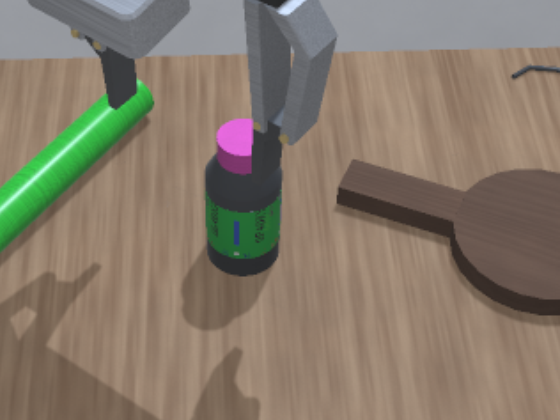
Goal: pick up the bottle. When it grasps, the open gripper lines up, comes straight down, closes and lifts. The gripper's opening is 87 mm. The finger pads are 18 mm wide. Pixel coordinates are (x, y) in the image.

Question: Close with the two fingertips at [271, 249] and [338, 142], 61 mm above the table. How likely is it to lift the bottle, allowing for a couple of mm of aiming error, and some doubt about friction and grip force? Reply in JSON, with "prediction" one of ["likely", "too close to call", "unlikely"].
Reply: {"prediction": "unlikely"}
